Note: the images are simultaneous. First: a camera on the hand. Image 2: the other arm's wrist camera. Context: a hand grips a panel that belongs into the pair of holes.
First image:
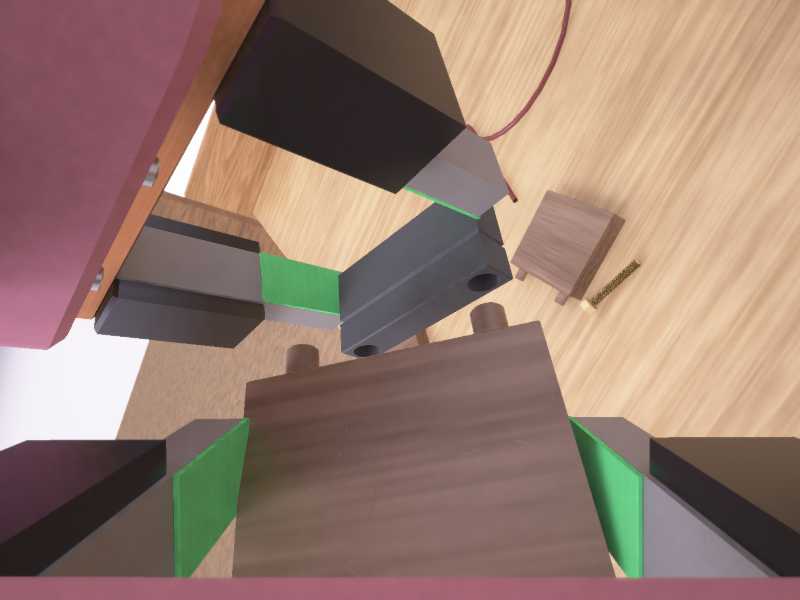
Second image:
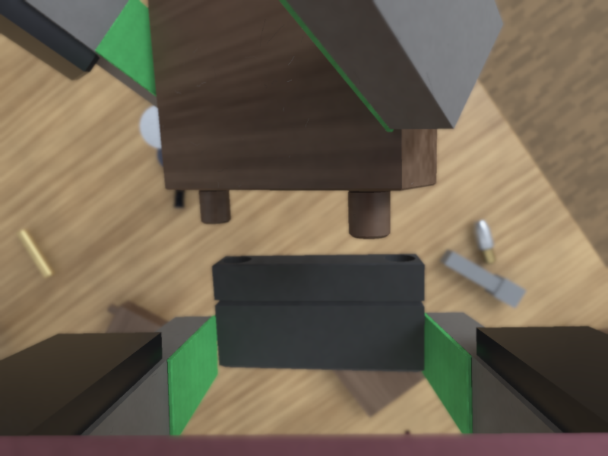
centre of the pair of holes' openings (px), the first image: (419, 320)
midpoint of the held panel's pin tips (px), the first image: (391, 330)
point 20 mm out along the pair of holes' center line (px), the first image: (430, 392)
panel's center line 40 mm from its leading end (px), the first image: (412, 529)
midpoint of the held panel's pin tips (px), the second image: (280, 228)
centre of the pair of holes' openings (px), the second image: (316, 258)
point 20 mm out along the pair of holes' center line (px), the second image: (313, 181)
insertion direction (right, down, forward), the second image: [0.04, 0.99, 0.14]
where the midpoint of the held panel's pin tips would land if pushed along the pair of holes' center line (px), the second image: (282, 277)
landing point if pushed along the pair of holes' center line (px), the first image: (387, 289)

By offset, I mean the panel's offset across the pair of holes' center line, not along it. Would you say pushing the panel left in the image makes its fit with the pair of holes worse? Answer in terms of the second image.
Yes

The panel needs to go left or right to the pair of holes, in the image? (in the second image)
Right

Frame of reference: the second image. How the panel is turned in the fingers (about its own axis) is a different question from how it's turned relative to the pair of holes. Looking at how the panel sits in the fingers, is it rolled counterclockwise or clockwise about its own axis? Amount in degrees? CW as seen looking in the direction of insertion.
counterclockwise, 14 degrees

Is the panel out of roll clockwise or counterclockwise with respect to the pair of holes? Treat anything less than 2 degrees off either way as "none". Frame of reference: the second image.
clockwise

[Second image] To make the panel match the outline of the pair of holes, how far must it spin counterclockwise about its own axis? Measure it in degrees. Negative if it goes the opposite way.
31

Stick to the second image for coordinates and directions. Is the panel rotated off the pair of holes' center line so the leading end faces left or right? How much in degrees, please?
0 degrees

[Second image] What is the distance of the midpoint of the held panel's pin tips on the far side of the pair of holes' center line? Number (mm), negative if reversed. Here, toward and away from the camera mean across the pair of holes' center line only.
-16
